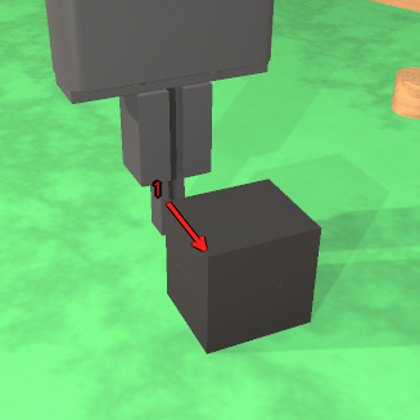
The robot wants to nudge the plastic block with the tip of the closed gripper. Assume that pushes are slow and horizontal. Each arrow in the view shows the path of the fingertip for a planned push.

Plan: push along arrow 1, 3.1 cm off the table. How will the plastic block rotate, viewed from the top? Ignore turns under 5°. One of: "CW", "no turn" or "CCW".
CCW
